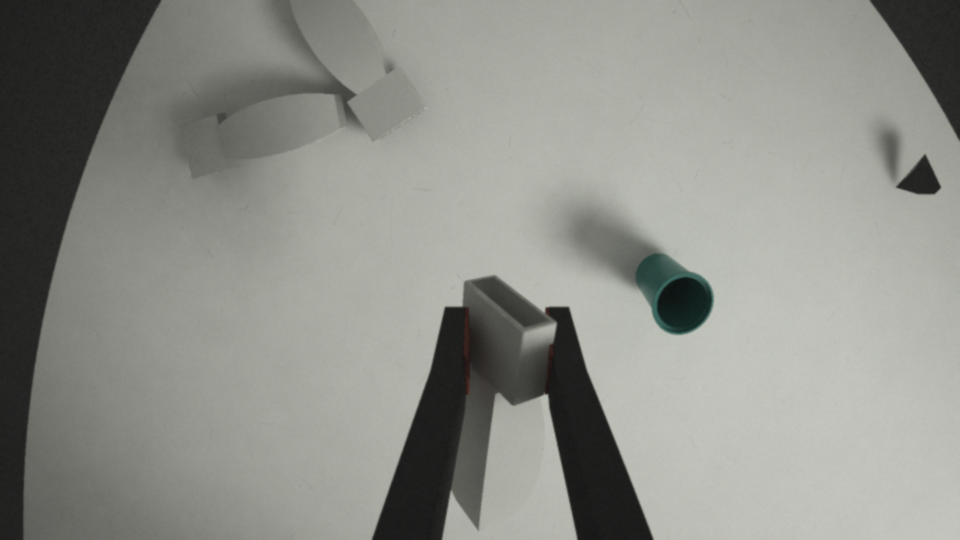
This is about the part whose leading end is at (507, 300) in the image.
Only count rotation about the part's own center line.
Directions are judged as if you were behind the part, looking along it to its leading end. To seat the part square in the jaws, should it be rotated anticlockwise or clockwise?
anticlockwise
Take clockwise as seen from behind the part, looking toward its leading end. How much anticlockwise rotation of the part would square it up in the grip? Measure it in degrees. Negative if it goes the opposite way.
32
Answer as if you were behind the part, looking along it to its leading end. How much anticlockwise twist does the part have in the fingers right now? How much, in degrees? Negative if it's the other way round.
-32
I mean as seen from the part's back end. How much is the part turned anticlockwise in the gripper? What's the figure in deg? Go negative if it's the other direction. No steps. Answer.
-32
